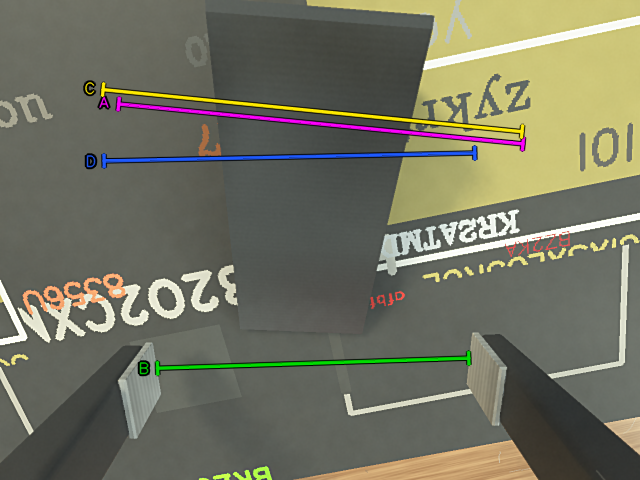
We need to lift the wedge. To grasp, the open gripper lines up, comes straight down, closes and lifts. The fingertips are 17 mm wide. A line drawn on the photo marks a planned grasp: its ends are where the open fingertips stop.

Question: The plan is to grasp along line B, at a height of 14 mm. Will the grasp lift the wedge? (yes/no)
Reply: no
